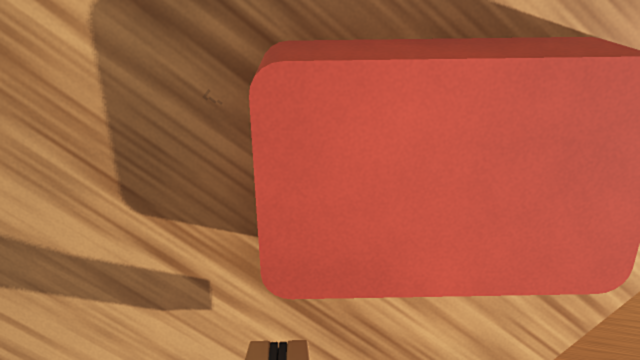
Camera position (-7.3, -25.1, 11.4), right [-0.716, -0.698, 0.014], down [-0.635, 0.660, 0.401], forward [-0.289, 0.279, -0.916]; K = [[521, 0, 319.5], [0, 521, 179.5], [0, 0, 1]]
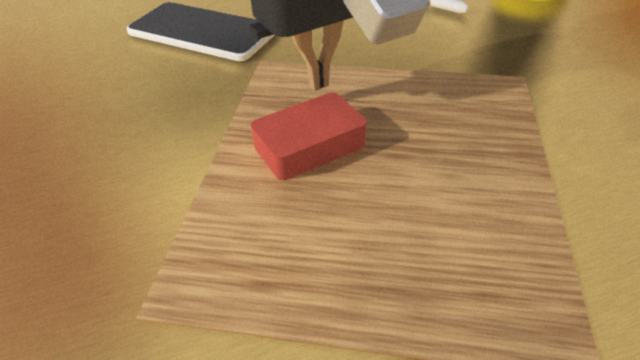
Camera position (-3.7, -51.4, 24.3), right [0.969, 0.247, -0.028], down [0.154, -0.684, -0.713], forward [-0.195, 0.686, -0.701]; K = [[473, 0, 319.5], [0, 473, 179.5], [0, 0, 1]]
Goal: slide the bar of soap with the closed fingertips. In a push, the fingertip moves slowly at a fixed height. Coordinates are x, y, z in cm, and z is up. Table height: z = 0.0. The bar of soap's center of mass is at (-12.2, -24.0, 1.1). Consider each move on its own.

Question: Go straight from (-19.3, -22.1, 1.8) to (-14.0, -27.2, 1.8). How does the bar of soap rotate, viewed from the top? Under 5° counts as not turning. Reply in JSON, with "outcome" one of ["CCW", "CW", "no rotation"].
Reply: {"outcome": "CCW"}

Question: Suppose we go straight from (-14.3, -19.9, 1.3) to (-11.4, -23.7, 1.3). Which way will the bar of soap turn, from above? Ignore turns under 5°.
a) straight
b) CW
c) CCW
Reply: b

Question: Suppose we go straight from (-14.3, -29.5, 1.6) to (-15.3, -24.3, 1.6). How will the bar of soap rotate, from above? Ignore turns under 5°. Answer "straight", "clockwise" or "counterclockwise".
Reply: clockwise

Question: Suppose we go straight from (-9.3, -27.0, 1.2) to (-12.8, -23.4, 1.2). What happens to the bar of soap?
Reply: It slides along with almost no turn.

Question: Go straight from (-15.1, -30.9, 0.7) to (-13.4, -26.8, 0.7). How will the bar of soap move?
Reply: It slides along with almost no turn.

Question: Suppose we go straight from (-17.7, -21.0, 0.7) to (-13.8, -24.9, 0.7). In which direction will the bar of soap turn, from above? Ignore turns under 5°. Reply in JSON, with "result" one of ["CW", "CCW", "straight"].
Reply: {"result": "CCW"}

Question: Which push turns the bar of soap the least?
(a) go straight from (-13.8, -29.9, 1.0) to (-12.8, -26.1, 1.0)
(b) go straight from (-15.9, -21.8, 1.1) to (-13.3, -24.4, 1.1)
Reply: (a)

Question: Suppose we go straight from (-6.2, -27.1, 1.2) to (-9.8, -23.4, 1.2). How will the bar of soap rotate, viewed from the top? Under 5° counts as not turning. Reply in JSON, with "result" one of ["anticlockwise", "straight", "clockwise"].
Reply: {"result": "anticlockwise"}

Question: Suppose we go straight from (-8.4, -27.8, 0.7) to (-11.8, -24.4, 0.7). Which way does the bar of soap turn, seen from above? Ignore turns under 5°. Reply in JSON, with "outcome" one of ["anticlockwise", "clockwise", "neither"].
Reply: {"outcome": "neither"}
